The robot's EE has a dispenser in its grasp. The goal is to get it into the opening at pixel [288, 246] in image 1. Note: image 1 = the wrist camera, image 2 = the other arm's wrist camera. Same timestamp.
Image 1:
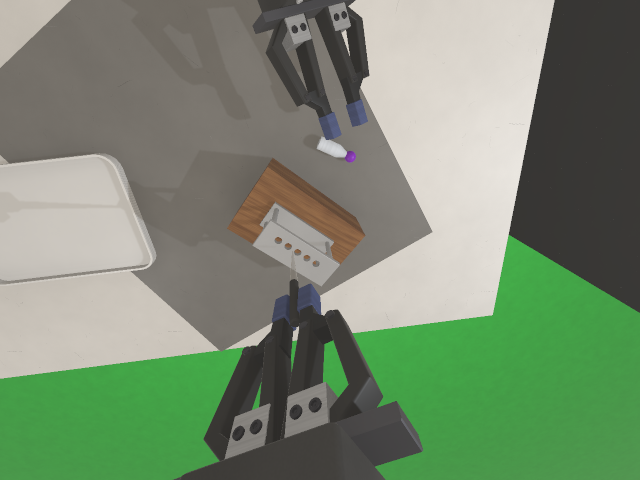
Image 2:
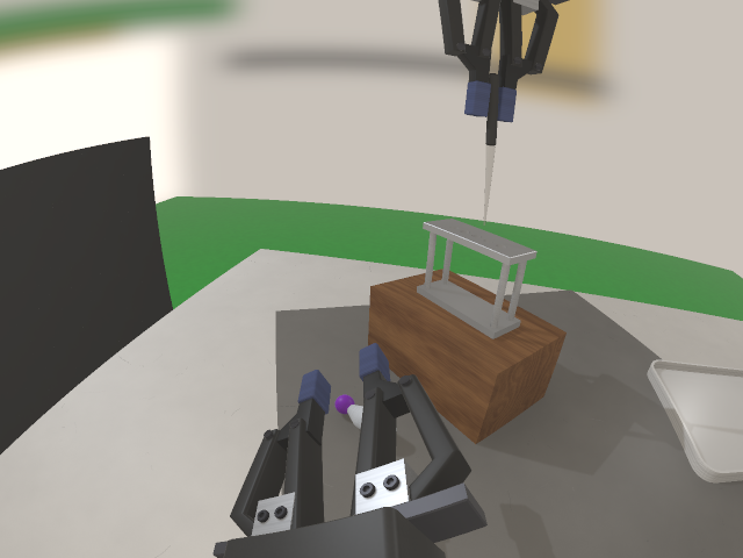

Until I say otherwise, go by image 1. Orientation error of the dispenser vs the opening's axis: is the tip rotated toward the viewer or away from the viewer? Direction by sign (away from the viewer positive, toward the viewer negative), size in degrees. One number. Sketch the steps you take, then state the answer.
If it were straight, the dispenser would be seen about 27° from end-on
It's seen about 26° from end-on
Its tail end leans 27 - 26 = 1° toward the viewer, so its tip points away from the viewer
Answer: +1
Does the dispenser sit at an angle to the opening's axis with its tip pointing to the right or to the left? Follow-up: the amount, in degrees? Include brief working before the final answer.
Tip at (292, 251)
50 mm back along its center line: (293, 282)
If it were straight, that would be at (291, 284)
The difference has a component of 2.7 px to the right
At about 1.44 px/mm, that's 2.7 / 1.44 = 1.9 mm
Its tail end leans asin(1.9 / 50) = 2° that way, so its tip points to the left
Answer: 2° left
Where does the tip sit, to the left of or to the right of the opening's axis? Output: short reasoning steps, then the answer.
Tip at (292, 251), opening at (288, 246)
Gap along the axis ≈ 9.7 mm
Pushed straight in, it lands at (292, 246)
Its miss has a component of 4.8 px to the right
Scale that way ≈ 1.13 px/mm
Offset = 4.8 / 1.13 = 4.2 mm
Answer: right
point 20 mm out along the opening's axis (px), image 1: (287, 257)
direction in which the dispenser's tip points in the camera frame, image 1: [-0.10, -0.40, 0.91]
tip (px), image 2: (484, 225)
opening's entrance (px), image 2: (488, 241)
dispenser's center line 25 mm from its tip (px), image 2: (487, 185)
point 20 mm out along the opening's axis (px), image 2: (493, 210)
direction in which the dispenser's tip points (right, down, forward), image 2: [0.00, 0.89, 0.45]
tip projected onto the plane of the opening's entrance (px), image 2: (482, 240)
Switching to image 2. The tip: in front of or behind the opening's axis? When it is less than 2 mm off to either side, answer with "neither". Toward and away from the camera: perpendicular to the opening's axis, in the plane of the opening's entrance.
neither
